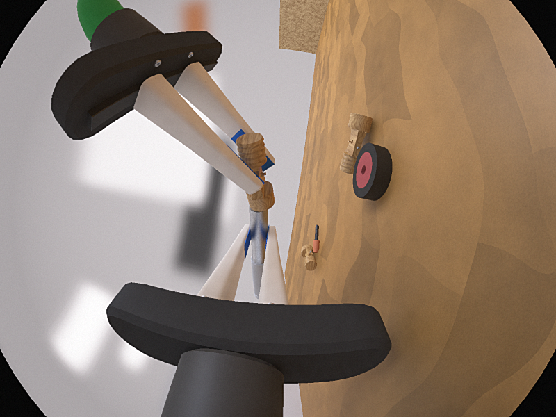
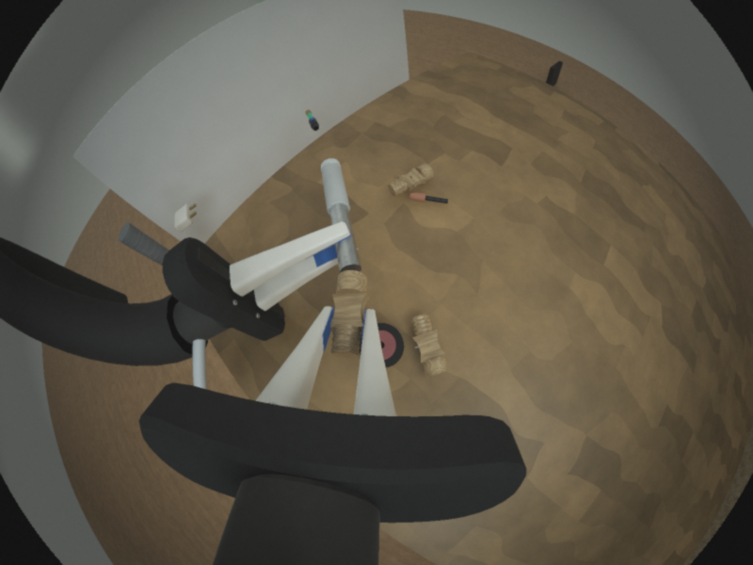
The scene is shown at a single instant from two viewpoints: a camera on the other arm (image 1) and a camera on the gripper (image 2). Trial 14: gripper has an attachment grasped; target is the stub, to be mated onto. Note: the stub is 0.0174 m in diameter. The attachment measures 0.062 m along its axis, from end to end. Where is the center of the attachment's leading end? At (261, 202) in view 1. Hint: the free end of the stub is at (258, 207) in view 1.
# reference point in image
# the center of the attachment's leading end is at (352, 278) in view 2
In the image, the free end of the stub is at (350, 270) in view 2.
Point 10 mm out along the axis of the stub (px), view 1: (258, 197)
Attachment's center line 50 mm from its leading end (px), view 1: (252, 152)
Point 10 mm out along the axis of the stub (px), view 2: (353, 281)
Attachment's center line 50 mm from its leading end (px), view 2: (346, 338)
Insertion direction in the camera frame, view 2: [-0.22, -0.86, 0.46]
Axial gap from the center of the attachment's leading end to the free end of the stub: 5.3 mm
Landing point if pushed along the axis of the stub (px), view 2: (351, 272)
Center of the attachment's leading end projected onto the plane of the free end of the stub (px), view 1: (262, 207)

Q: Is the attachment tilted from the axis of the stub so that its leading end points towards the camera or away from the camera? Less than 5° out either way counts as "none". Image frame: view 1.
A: Away

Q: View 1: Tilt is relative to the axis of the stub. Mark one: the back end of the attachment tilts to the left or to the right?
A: left

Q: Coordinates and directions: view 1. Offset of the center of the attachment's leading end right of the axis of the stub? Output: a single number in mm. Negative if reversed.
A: 3.1
